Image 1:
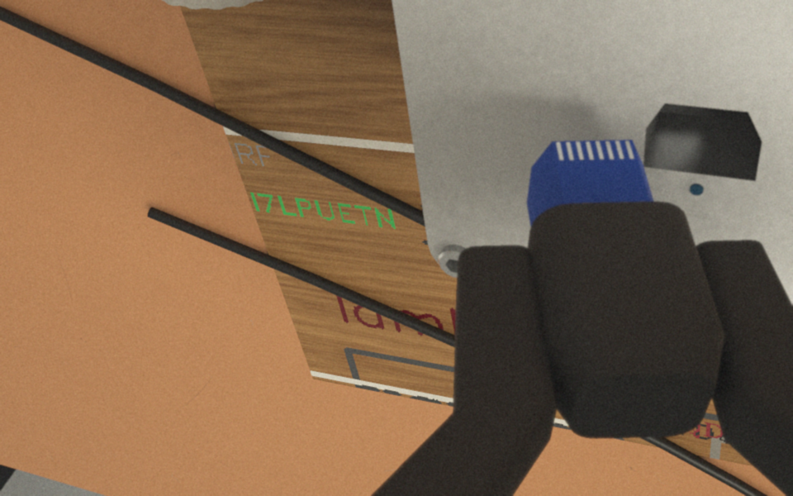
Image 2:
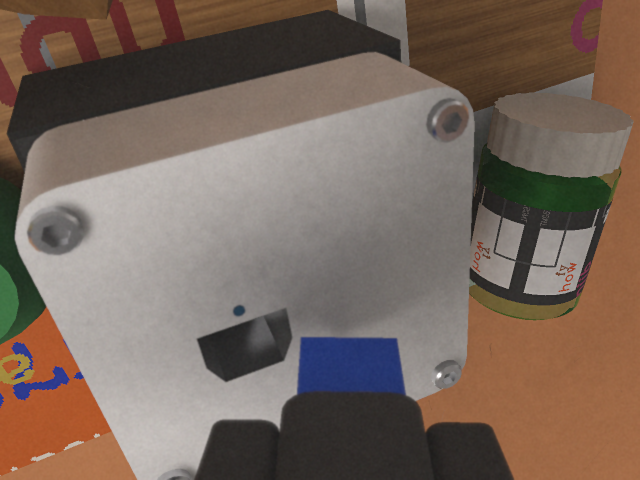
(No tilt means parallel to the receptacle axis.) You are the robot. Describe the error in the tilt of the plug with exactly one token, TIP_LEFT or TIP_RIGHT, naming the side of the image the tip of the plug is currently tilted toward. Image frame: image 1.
TIP_LEFT
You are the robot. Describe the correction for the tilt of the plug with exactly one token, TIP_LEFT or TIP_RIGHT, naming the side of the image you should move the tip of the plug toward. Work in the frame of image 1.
TIP_RIGHT
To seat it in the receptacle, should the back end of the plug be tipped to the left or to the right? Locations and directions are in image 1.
left
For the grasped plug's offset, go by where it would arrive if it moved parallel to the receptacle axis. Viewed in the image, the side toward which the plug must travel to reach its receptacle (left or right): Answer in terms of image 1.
Right
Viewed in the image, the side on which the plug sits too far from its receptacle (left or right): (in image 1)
Left
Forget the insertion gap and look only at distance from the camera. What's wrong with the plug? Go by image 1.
Too far from the camera.
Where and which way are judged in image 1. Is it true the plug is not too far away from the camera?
No
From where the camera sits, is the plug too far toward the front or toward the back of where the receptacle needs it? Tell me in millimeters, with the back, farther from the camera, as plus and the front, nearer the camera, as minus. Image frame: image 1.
+1.5 mm
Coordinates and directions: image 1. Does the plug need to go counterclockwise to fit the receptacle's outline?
Yes
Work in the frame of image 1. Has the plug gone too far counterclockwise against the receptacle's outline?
No
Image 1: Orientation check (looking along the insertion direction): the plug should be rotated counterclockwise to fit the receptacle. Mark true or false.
True
